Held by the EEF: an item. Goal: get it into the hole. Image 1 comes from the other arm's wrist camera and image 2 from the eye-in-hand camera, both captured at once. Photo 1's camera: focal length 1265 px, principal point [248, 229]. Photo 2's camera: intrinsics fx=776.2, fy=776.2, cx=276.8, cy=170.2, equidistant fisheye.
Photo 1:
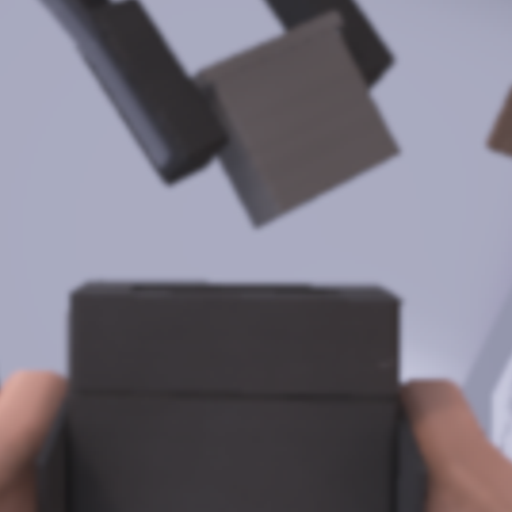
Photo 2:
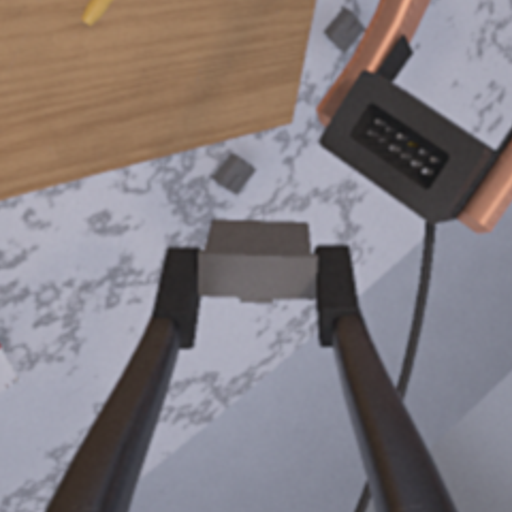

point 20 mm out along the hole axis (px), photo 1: [239, 97]

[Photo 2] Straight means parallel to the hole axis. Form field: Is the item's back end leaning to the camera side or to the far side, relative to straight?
The back end leans 23.1° to the camera side.

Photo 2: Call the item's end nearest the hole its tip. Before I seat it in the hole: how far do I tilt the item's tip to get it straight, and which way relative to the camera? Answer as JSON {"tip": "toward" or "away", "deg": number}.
{"tip": "toward", "deg": 23.1}
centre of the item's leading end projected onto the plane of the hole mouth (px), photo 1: [327, 271]
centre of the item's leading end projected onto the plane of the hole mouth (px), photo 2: [278, 235]
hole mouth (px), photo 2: [399, 145]
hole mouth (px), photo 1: [235, 289]
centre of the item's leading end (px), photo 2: [259, 238]
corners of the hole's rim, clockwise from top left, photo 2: [370, 100], [451, 155], [428, 191], [348, 136]

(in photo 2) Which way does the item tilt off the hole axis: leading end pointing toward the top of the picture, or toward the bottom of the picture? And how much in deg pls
17.9 degrees up
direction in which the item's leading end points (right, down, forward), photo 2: [0.00, -0.28, 0.96]
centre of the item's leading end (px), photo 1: [329, 191]

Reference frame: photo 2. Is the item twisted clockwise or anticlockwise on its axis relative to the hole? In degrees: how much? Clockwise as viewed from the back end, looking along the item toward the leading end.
28.9 degrees anticlockwise

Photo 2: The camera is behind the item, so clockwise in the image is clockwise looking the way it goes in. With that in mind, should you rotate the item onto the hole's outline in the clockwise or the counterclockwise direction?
Rotate it in the clockwise direction.

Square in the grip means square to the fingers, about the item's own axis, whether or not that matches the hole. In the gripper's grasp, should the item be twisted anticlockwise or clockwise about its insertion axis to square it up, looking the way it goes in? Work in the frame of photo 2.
Anticlockwise

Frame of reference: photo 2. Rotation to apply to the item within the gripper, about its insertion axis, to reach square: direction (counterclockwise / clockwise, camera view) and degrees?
counterclockwise, 2.9°
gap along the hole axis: 10.5 mm
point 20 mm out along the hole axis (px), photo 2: [372, 140]

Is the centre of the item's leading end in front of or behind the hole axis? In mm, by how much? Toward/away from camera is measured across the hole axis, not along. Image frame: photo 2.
28.3 mm behind
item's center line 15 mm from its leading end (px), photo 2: [257, 265]

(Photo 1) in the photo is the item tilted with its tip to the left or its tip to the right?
right
